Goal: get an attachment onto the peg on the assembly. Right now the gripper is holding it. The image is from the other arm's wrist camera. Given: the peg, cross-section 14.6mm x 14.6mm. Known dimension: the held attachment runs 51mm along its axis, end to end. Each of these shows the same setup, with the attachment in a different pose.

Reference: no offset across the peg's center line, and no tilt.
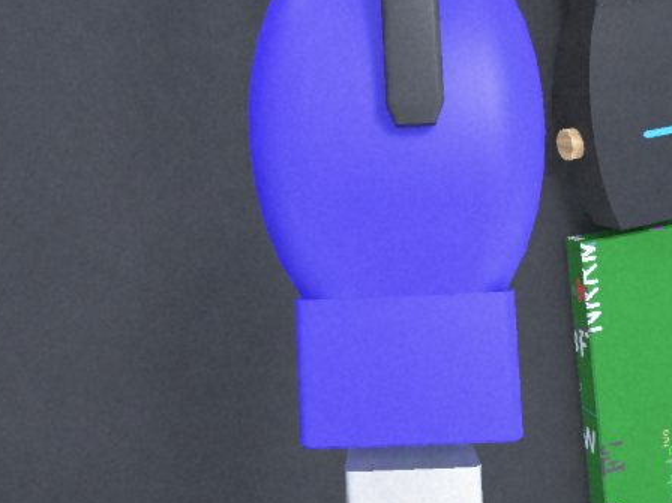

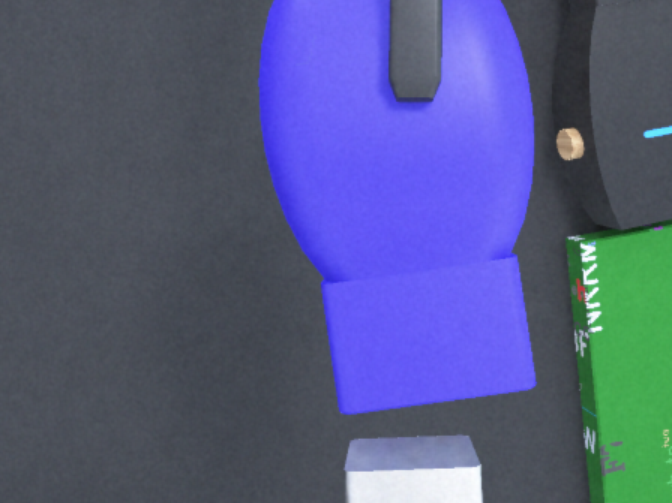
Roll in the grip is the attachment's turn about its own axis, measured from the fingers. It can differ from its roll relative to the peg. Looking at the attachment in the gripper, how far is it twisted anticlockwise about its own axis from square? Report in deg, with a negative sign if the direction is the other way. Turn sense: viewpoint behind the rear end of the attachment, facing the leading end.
-1
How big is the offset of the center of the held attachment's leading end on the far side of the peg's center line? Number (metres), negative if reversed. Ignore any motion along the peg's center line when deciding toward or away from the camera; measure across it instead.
0.0098
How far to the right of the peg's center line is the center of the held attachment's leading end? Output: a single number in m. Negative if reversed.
0.0031
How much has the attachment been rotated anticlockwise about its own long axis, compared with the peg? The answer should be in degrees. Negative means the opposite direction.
0
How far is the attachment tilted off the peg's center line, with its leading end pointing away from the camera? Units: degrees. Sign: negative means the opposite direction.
4
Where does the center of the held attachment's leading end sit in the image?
(432, 379)
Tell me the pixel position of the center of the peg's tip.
(410, 452)
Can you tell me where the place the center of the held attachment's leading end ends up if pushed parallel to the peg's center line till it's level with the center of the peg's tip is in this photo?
(435, 431)

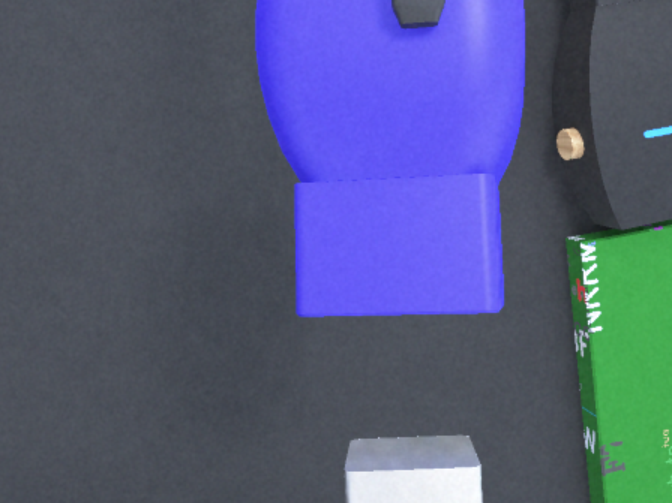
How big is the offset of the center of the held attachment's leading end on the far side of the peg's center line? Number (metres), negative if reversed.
0.0054
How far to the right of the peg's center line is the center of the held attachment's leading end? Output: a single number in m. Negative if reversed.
0.0006
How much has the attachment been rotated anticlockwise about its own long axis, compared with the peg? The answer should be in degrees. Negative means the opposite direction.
-9
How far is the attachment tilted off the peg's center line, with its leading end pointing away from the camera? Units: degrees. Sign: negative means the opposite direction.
-2
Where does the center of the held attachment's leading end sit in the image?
(408, 310)
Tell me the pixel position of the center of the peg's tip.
(410, 452)
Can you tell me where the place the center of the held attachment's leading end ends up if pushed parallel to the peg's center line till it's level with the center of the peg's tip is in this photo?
(415, 440)

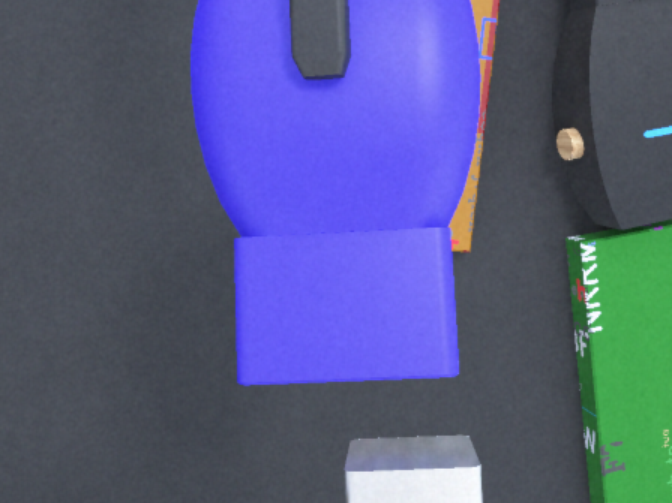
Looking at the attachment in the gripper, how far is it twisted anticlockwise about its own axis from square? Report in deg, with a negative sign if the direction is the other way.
7
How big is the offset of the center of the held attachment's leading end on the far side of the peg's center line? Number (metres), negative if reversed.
-0.0009
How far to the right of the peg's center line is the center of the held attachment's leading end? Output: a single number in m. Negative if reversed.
-0.0059
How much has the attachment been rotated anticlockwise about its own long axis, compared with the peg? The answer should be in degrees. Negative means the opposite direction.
-2
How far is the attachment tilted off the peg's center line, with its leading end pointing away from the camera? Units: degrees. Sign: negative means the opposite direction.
-4
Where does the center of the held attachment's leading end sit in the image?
(355, 371)
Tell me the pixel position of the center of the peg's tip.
(410, 452)
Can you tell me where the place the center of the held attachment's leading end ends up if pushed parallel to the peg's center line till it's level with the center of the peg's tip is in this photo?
(359, 456)

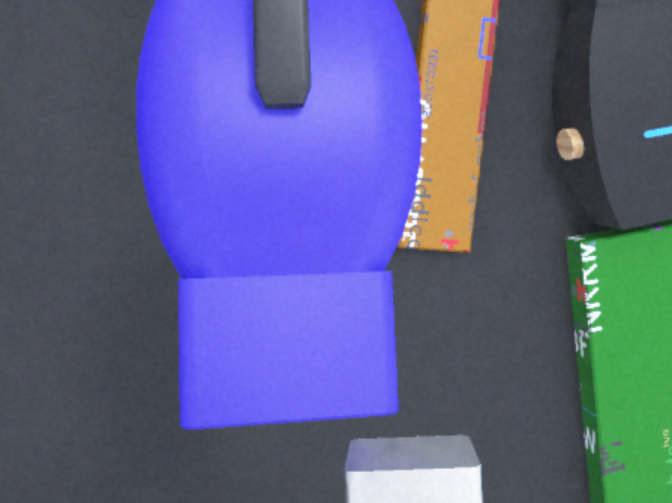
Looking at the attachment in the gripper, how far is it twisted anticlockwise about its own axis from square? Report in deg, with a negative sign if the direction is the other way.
8
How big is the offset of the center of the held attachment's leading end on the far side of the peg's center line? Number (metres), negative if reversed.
0.0015
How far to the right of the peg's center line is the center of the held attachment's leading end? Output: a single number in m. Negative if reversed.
-0.0146
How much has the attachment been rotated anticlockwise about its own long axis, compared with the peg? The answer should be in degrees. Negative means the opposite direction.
13
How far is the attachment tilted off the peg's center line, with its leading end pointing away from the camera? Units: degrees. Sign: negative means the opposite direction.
-3
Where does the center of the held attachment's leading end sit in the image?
(283, 408)
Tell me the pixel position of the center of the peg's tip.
(410, 452)
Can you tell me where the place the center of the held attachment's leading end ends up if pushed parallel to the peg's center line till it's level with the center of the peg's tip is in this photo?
(284, 455)
